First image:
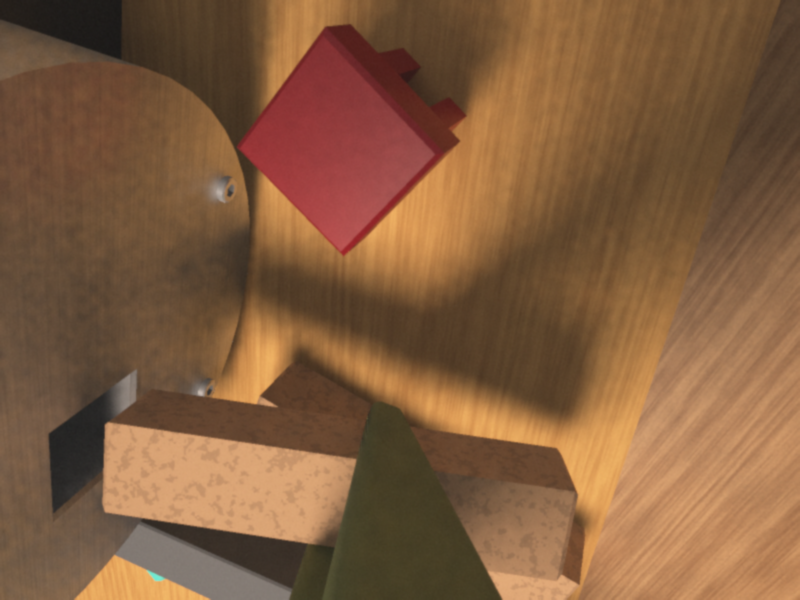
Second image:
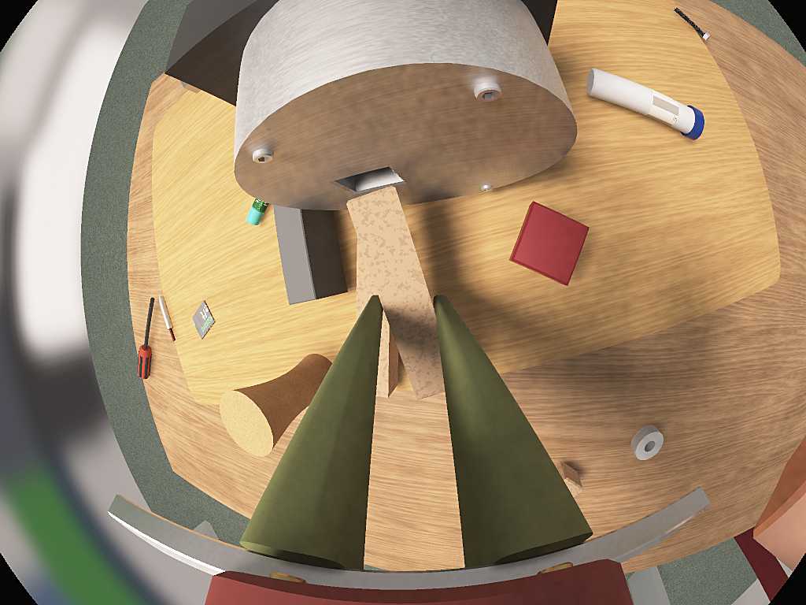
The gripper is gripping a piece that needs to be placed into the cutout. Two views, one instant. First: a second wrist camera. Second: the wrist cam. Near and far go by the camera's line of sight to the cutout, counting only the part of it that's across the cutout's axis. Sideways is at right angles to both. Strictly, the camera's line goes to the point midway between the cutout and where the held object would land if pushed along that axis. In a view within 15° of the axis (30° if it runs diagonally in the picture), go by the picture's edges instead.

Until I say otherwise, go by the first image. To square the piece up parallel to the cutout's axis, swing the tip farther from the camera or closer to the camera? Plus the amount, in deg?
Farther, 3°

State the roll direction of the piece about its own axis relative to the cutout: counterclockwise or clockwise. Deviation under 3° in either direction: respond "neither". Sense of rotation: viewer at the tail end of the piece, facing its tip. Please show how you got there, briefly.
Across its tip, its midline runs from [123, 483] to [126, 408]
Matched to the cutout, that would run from [128, 476] to [120, 414]
So it's rolled about 16° clockwise
Answer: Clockwise

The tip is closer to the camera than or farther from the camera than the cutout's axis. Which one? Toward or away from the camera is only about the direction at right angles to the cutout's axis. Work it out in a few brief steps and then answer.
The first image: tip at [124, 446], cutout at [96, 443]
The second image: tip at [371, 194], cutout at [369, 182]
Let g be the gap along the axis, d the offset away from the first image's camera, and s the offset downward in the first image
s ≈ -1.9 mm
In the first image it looks 5.5 mm out along the axis: 0.88 g + 0.48 d = 5.5
In the second image it looks -0.1 mm across the axis (right is positive): -0.53 d - 0.85 s = -0.1
Solving: g = 4.5 mm, d = 3.2 mm
Answer: Farther

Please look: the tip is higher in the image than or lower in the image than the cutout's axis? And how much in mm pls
Higher, 1.9 mm
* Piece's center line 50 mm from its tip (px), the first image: [347, 479]
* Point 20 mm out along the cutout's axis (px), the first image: [174, 480]
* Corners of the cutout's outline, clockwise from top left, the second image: [332, 182], [387, 167], [403, 183], [356, 193]
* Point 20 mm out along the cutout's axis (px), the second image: [375, 228]
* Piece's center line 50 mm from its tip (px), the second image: [406, 301]
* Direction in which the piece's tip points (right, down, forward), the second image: [-0.31, -0.91, -0.29]
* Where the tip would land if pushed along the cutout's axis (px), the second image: [369, 184]
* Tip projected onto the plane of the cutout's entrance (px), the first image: [107, 438]

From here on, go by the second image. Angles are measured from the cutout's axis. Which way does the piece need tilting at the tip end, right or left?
Right

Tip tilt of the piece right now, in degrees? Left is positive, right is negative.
+11°
